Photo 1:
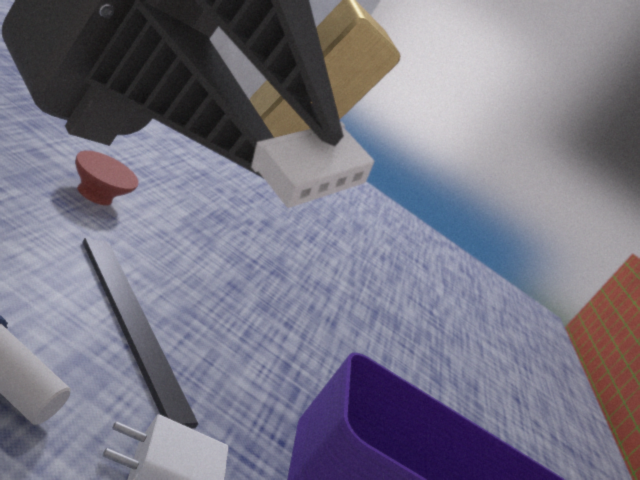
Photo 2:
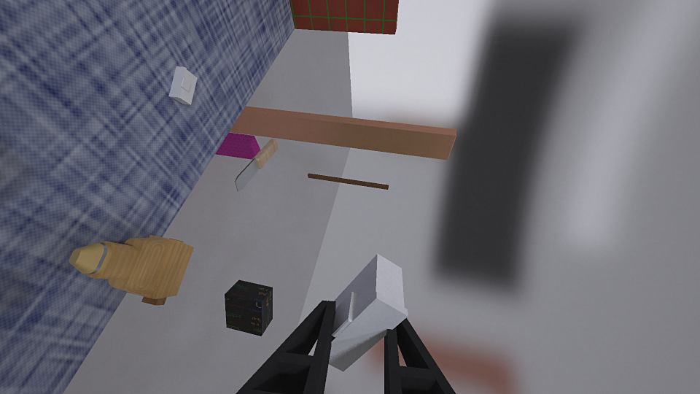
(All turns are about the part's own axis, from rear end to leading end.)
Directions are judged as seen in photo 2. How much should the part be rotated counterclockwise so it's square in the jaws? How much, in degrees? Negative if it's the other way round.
32
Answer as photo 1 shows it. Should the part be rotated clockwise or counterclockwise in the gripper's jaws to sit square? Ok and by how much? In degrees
clockwise, 32°
